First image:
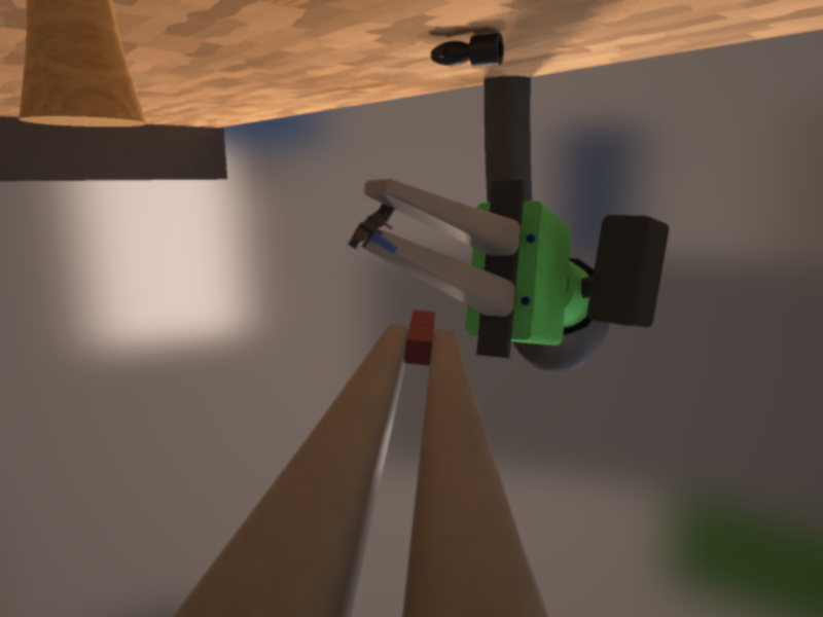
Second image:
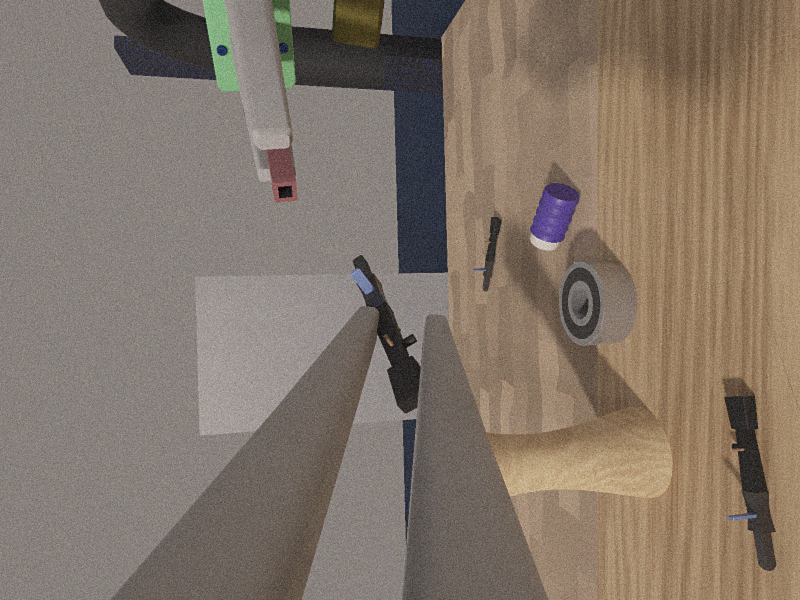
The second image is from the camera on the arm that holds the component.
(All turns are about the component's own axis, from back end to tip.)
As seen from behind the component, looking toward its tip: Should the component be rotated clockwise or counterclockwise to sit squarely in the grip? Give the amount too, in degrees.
Clockwise, 30°
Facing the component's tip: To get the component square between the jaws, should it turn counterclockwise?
Yes
